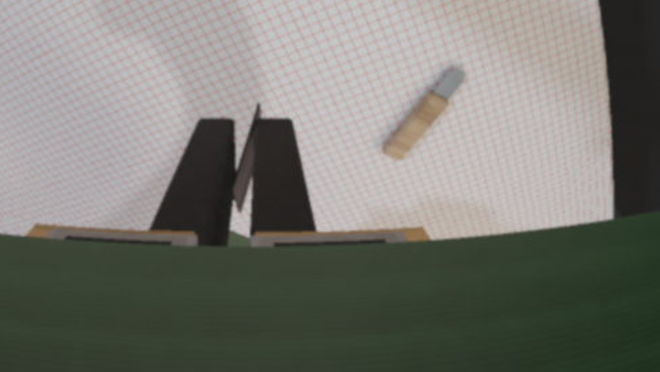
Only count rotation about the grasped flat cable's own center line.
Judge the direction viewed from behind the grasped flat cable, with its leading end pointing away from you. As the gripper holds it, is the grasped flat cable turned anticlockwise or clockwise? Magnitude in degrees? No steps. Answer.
16 degrees clockwise
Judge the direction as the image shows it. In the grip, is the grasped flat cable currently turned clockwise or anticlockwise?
clockwise
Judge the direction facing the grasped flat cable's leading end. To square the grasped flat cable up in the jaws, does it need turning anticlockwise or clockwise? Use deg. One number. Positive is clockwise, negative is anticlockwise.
16
